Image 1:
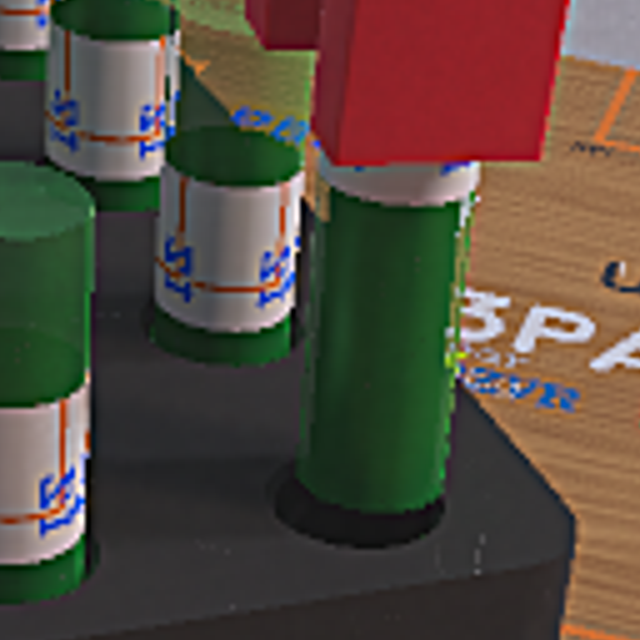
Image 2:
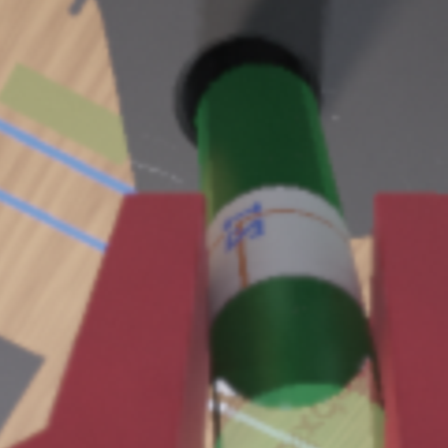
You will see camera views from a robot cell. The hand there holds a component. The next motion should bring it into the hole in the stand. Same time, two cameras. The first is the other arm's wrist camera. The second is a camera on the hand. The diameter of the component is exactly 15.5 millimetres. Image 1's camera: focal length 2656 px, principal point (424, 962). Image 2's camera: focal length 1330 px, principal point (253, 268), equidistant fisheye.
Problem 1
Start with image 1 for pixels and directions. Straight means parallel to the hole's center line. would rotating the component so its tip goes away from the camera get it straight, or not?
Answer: yes
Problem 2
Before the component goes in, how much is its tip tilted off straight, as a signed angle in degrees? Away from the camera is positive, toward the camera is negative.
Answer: -3°
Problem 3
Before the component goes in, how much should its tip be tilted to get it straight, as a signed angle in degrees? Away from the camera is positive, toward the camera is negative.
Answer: +3°
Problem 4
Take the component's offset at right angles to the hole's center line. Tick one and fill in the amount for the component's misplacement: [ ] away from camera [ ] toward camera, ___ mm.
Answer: Away from camera, 2 mm
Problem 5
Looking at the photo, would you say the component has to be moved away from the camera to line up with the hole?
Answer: No
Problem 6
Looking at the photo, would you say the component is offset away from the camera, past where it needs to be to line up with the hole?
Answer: Yes
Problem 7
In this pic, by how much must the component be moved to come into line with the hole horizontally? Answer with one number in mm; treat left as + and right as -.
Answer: +1 mm
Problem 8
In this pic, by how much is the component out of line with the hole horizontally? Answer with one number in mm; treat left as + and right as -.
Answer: -1 mm
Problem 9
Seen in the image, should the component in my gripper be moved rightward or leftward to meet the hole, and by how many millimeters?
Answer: Leftward, 1 mm
